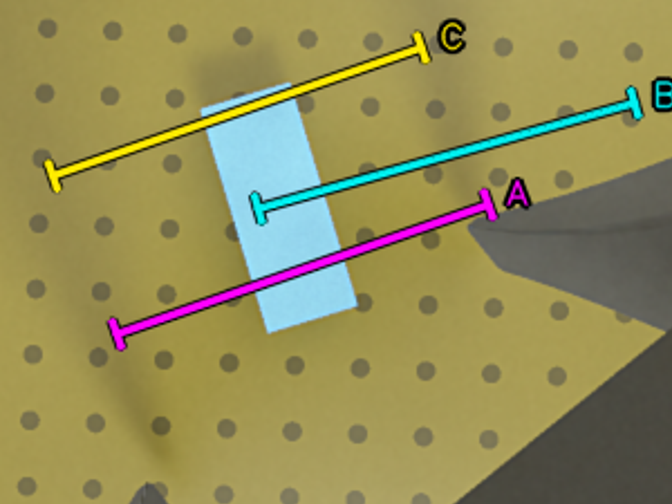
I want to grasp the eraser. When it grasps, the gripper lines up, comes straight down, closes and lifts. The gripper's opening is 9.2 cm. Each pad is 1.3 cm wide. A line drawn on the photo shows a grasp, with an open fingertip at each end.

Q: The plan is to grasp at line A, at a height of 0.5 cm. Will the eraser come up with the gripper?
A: Yes.
